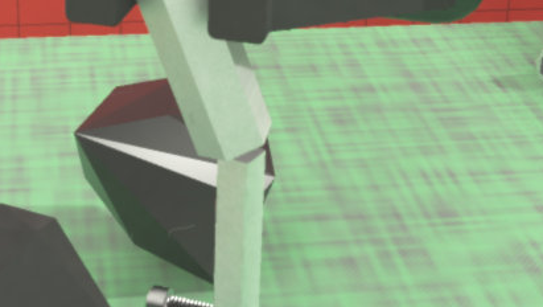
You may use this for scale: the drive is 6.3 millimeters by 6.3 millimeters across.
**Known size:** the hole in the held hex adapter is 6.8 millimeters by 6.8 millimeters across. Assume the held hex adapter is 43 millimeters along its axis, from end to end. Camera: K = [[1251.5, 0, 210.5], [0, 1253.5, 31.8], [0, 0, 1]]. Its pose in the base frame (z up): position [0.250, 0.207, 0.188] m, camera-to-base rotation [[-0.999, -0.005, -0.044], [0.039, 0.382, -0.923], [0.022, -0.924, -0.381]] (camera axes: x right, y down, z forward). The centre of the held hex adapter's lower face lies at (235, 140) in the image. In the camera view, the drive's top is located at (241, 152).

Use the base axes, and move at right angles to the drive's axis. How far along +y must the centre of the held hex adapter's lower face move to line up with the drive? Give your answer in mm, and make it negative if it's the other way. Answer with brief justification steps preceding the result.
Move right ≈ 1.1 mm, along [-1.00, 0.08, 0.00]
Move to the far side ≈ 2.3 mm, along [-0.08, -1.00, 0.00]
y: 1.1 × 0.08 + 2.3 × -1.0 = -2.2 mm
Final answer: -2.2
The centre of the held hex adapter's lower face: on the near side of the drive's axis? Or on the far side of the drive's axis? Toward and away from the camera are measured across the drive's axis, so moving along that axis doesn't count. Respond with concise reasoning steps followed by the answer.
Bottom at (235, 140), drive at (241, 152)
Gap along the axis ≈ 3.5 mm
Pushed straight on, it lands at (235, 158)
Its miss has a component of 6.2 px to the near side
Scale that way ≈ 2.71 px/mm
Offset = 6.2 / 2.71 = 2.3 mm
Final answer: near side
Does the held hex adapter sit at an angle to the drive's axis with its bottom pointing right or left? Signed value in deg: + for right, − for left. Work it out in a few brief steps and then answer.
Bottom at (235, 140)
20 mm back along its center line: (197, 39)
If it were straight, that would be at (239, 32)
The difference has a component of 41.5 px left
At about 6.02 px/mm, that's 41.5 / 6.02 = 6.9 mm
Its top leans asin(6.9 / 20) = 20° that way, so its bottom points right
Final answer: 20
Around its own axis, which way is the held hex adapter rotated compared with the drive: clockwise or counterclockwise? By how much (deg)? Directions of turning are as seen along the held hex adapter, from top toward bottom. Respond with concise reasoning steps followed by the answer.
Across its bottom, its midline runs from (203, 145) to (268, 134)
Matched to the drive, that would run from (207, 139) to (264, 140)
So it's rolled about 18° counterclockwise
Final answer: 18 degrees counterclockwise
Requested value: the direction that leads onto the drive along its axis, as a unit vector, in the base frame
[0.00, 0.00, -1.00]
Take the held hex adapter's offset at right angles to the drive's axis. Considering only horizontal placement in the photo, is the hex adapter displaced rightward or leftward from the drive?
It's displaced leftward.
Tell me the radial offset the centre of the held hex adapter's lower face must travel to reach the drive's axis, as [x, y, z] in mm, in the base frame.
[-1.3, -2.2, 0.0]
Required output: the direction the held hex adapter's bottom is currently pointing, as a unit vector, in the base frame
[-0.35, -0.01, -0.94]
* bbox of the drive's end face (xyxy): [216, 140, 266, 164]
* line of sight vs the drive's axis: 62 degrees
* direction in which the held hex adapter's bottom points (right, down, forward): [0.33, 0.86, 0.39]
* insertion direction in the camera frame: [-0.02, 0.92, 0.38]
